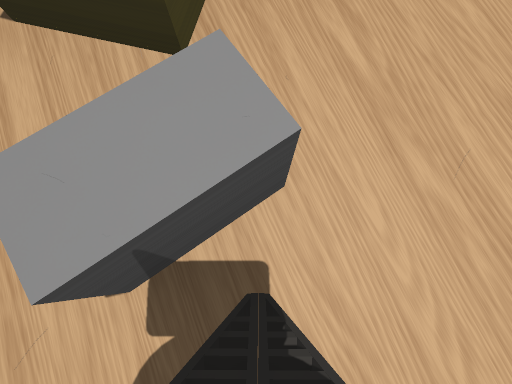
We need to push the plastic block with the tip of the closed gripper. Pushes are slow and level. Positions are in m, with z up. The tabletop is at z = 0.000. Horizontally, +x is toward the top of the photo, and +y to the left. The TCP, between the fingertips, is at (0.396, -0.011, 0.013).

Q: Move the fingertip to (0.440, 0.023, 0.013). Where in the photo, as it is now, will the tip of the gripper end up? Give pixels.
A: (187, 203)

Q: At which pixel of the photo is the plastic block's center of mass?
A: (167, 180)

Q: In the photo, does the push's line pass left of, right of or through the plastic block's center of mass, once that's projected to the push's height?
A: Through it

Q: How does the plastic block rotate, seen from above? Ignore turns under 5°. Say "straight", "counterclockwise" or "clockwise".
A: straight
